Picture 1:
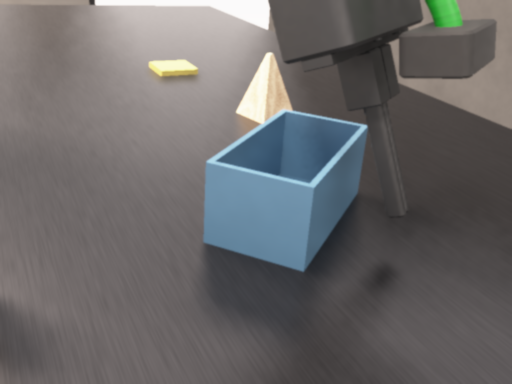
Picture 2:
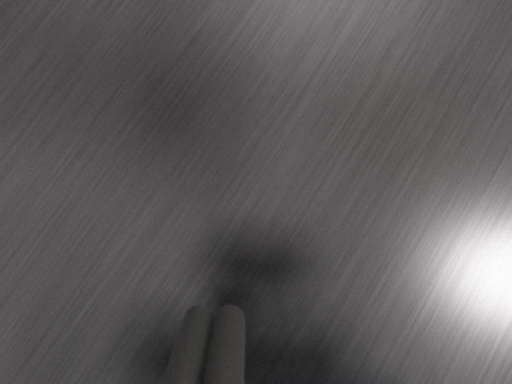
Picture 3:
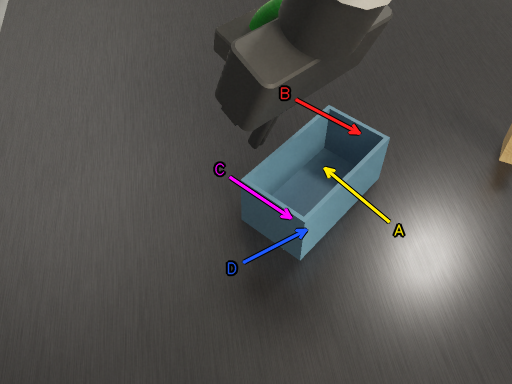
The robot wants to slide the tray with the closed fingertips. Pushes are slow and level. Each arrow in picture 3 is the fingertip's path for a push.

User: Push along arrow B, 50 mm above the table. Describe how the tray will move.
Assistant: It slides, and turns clockwise by about 30° (seen from above).
